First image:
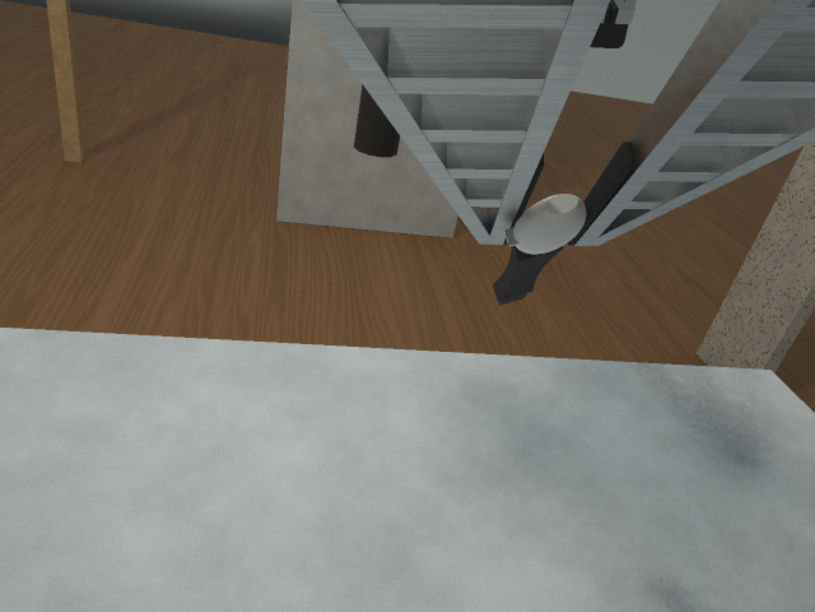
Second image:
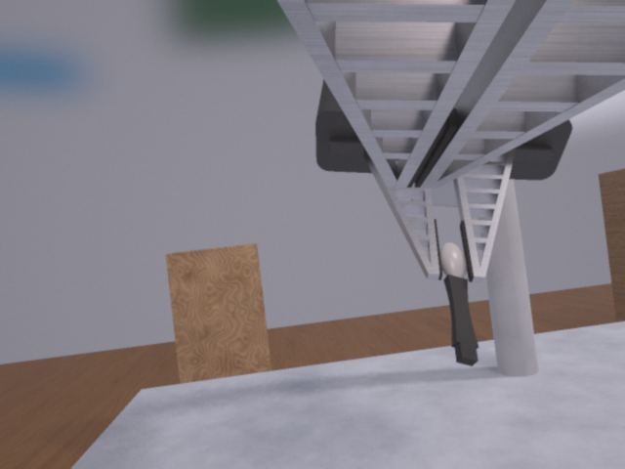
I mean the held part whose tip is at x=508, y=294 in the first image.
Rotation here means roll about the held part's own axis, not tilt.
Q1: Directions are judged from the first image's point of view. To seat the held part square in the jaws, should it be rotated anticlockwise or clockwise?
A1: clockwise
